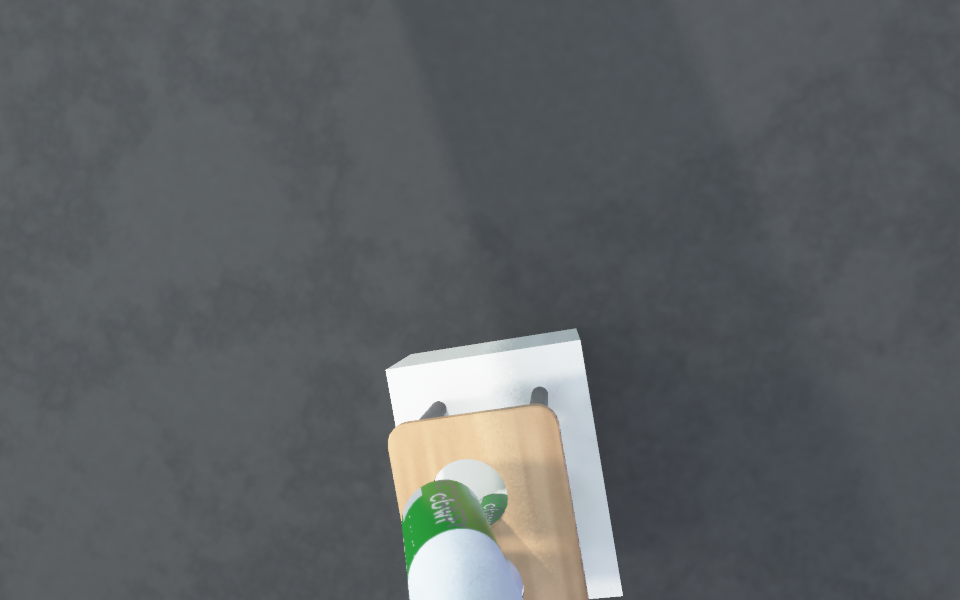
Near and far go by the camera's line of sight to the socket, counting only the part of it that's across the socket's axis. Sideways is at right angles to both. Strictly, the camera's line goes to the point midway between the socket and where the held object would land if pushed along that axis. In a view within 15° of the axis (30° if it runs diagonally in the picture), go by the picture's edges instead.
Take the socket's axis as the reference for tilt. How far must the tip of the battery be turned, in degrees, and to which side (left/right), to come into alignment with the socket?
17 degrees, right
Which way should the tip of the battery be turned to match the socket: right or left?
Right
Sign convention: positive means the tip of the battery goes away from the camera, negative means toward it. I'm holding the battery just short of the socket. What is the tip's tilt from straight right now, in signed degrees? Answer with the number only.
7
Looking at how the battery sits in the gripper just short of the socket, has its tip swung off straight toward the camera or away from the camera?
Its tip has swung 7° away from the camera.
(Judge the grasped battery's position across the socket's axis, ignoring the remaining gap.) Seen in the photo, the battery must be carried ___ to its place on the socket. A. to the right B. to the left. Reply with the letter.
A
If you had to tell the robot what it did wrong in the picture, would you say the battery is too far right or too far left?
I'd say it's too far left.
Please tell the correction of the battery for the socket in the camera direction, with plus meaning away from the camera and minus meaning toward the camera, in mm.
-2.8 mm
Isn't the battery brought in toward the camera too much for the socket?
No
